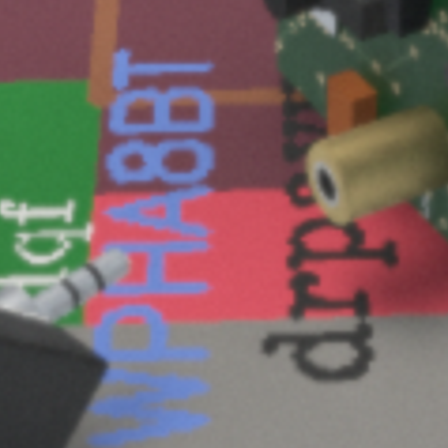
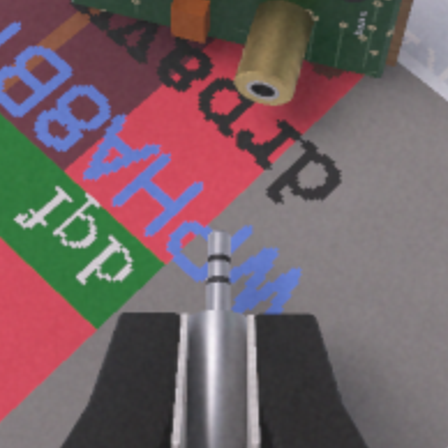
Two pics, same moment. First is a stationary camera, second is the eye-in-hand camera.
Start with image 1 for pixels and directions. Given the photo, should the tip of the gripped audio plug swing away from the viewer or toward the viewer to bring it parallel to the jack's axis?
Toward
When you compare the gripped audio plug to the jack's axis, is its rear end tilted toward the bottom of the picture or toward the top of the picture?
Down
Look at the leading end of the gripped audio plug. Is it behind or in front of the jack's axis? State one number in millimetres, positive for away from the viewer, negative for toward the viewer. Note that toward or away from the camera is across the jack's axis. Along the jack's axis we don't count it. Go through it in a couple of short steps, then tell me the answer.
Image 1: tip at (123, 259), jack at (326, 184)
Image 2: tip at (219, 232), jack at (262, 90)
Let g be the gap along the axis, d the offset away from image 1's camera, and s the offset downward in image 1
s ≈ 0.0 mm
In image 1 it looks 24.4 mm out along the axis: 0.92 g + 0.4 d = 24.4
In image 2 it looks 0.0 mm across the axis (right is positive): -0.67 d + 0.74 s = 0.0
Solving: g = 26.5 mm, d = 0.0 mm
Answer: 0.0
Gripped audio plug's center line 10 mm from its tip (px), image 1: (54, 302)
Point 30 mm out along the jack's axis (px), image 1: (95, 269)
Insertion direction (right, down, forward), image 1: [0.85, -0.27, 0.45]
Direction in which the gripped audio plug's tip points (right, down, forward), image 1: [0.69, -0.39, 0.61]
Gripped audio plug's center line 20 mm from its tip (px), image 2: (217, 358)
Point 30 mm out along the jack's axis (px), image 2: (213, 252)
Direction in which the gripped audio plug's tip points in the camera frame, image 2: [-0.01, -0.90, 0.44]
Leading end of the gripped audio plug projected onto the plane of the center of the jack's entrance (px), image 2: (262, 90)
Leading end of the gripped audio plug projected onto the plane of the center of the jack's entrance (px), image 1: (326, 184)
